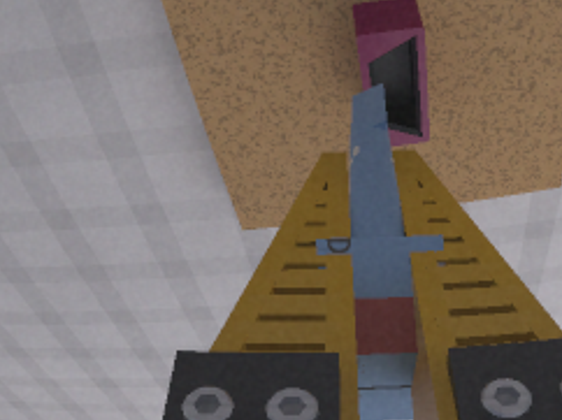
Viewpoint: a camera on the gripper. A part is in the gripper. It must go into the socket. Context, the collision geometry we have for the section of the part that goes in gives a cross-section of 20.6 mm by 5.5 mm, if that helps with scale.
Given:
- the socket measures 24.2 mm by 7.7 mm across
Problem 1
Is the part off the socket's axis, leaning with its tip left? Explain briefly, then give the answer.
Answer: Tip at (366, 123)
50 mm back along its center line: (381, 375)
If it were straight, that would be at (398, 375)
The difference has a component of 16.2 px left
At about 7.3 px/mm, that's 16.2 / 7.3 = 2.2 mm
Its back end leans asin(2.2 / 50) = 3° that way, so its tip points right
Answer: no
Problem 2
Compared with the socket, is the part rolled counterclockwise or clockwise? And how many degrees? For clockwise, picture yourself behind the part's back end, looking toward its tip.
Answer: 6° clockwise
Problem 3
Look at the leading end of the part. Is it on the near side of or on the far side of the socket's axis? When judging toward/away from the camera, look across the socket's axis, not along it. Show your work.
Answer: Tip at (366, 123), socket at (395, 92)
Gap along the axis ≈ 9.8 mm
Pushed straight in, it lands at (361, 88)
Its miss has a component of 9.8 px to the near side
Scale that way ≈ 3.78 px/mm
Offset = 9.8 / 3.78 = 2.6 mm
Answer: near side
